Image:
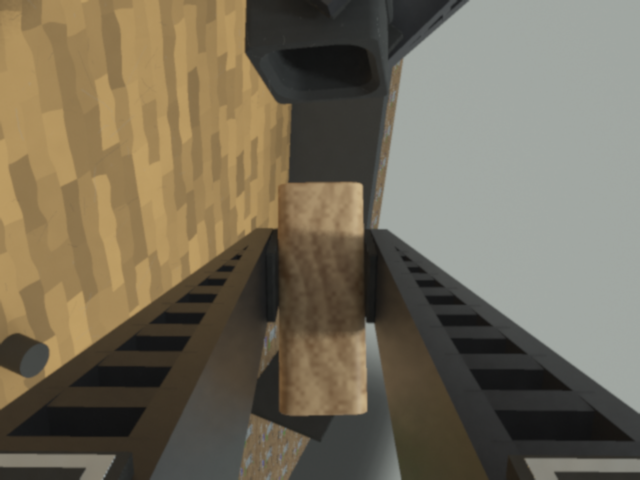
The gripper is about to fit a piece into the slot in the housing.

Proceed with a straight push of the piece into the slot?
Not yet. Tilt the piece's back end 6 degrees toward the camera, pivoting on its leading end. Roll it 11 degrees counterclockwise, as seen from its back end. Then slide it straight in.
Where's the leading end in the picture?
(320, 189)
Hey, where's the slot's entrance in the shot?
(321, 75)
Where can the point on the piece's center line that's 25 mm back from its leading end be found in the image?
(321, 291)
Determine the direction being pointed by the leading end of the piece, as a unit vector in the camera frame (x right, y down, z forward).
[-0.01, -1.00, 0.08]
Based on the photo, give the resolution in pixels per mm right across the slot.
3.9
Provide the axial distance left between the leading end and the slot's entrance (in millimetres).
30.5 mm
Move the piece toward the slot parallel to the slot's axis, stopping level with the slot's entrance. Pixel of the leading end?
(321, 74)
